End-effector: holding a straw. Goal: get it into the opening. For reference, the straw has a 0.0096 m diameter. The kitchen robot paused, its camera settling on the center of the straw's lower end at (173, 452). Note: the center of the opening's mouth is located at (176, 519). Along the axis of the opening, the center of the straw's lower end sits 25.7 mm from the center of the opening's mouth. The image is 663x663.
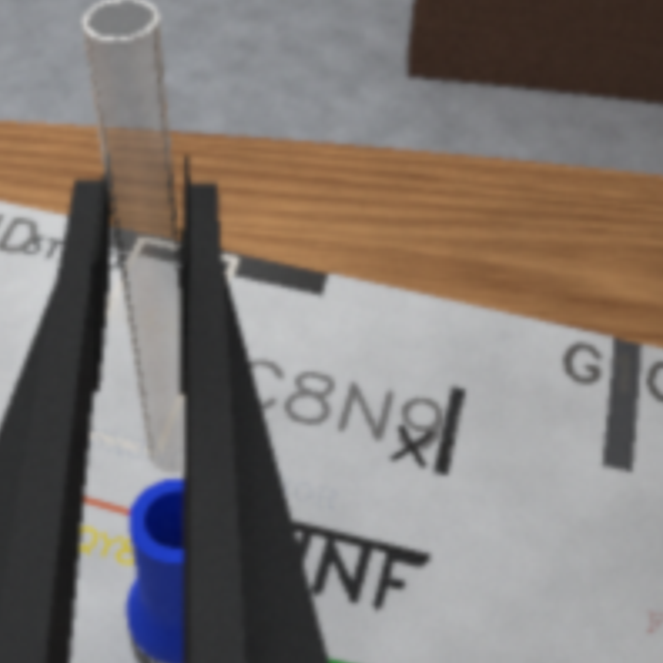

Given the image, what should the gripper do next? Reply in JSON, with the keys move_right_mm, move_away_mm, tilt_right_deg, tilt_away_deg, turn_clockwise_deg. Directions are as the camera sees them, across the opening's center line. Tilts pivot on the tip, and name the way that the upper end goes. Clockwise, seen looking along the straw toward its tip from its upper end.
{"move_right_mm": -0.4, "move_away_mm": -0.5, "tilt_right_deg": 2, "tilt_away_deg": -1, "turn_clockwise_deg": 0}
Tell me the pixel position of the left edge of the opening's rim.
(143, 521)
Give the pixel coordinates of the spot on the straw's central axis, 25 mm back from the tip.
(163, 372)
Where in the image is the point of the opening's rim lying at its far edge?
(174, 491)
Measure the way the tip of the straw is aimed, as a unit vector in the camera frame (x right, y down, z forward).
[0.06, 0.67, 0.74]
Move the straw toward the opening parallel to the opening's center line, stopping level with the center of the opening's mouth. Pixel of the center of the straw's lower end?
(178, 517)
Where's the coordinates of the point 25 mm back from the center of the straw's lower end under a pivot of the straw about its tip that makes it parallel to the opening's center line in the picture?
(168, 374)
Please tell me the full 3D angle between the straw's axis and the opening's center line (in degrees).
2
